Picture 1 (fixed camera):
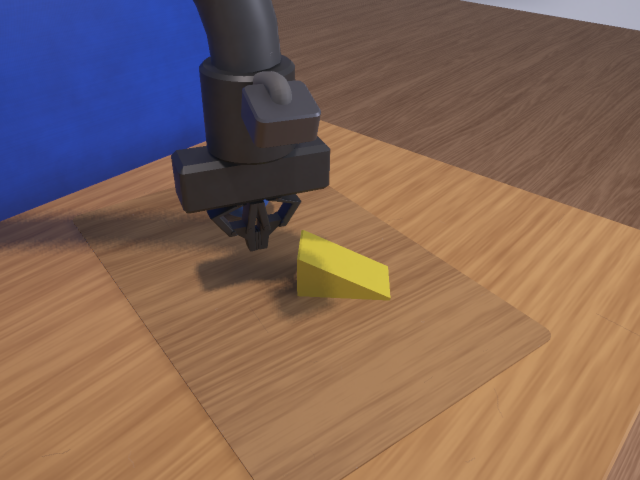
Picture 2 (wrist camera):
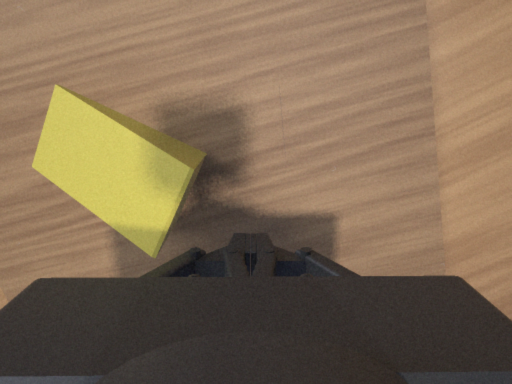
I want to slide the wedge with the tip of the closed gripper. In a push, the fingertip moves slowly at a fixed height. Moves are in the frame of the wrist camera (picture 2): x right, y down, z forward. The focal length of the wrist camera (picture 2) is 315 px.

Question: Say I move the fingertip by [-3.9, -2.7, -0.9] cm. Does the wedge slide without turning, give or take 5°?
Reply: No

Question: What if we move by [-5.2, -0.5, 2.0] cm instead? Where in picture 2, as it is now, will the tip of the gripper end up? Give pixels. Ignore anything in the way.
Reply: [156, 229]
